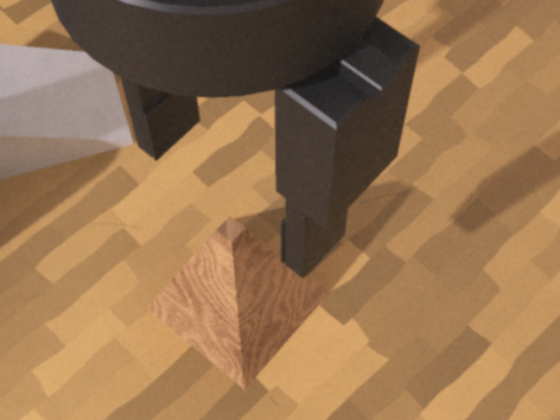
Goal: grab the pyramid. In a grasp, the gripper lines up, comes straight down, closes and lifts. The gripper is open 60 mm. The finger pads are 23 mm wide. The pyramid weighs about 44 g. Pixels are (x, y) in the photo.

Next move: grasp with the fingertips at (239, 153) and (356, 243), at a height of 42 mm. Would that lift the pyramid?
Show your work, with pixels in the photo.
Way in: clear.
Between the pads: nothing. They close 11 mm to the side of it.
Answer: No.
